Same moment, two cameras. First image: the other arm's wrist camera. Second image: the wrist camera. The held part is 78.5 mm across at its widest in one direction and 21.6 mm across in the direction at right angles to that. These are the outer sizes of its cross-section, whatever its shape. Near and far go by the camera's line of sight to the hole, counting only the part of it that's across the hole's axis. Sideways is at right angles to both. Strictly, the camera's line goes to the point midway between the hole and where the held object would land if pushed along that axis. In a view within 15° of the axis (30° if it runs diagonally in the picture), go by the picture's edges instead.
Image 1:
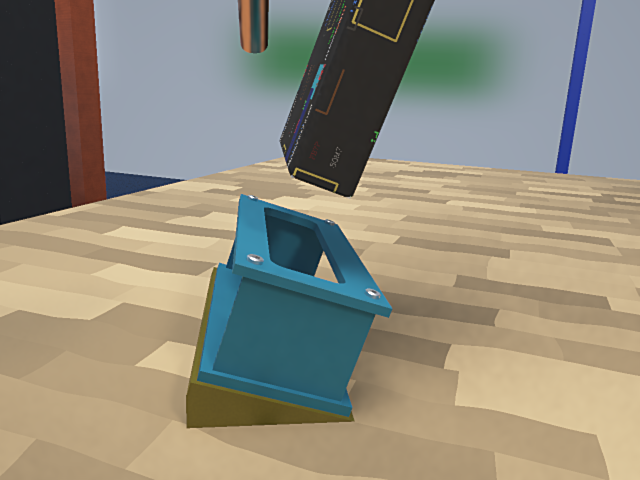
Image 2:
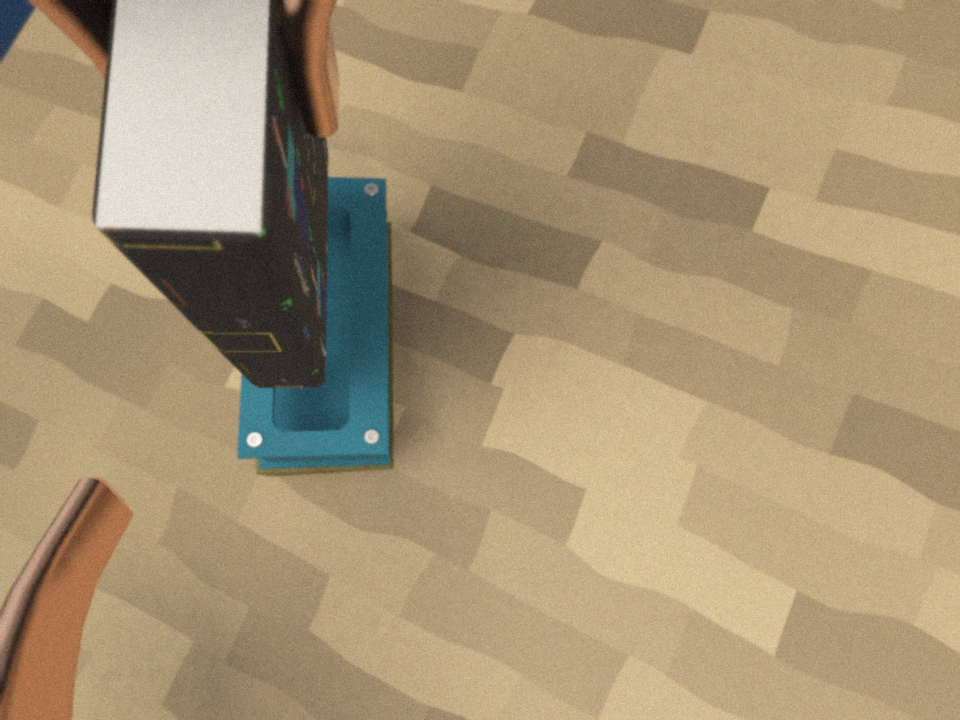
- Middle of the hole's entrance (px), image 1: (298, 238)
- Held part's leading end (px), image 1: (309, 165)
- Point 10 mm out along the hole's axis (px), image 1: (306, 213)
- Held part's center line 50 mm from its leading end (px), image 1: (361, 32)
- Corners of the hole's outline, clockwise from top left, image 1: (263, 205), (316, 222), (348, 286), (270, 263)
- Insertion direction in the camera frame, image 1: [-0.33, 0.92, 0.22]
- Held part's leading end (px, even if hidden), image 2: (291, 261)
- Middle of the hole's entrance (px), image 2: (313, 312)
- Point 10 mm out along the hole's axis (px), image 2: (309, 302)
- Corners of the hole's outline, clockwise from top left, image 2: (280, 203), (351, 205), (349, 430), (271, 432)
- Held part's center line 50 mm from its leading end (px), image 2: (265, 182)
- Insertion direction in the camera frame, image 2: [-0.13, 0.25, 0.96]
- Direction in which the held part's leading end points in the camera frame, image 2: [-0.17, 0.21, 0.96]
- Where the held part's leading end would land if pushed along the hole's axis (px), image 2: (302, 292)
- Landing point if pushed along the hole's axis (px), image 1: (287, 230)

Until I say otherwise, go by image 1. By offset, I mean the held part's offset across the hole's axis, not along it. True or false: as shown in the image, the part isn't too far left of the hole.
False

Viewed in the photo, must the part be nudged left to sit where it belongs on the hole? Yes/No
No

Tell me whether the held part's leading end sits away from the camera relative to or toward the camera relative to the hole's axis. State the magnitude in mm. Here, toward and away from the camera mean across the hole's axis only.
Away, 6.7 mm

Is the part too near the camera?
No

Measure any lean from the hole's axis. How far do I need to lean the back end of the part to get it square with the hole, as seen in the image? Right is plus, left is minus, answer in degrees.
-2°

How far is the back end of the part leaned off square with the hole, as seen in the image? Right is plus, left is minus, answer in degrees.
2°

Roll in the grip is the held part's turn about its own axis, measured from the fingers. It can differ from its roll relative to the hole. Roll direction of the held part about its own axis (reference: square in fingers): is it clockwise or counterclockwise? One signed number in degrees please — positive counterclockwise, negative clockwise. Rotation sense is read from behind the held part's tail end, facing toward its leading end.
0

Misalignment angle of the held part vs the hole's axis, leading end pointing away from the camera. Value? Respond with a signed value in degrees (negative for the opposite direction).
2

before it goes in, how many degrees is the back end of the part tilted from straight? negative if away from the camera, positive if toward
+2°
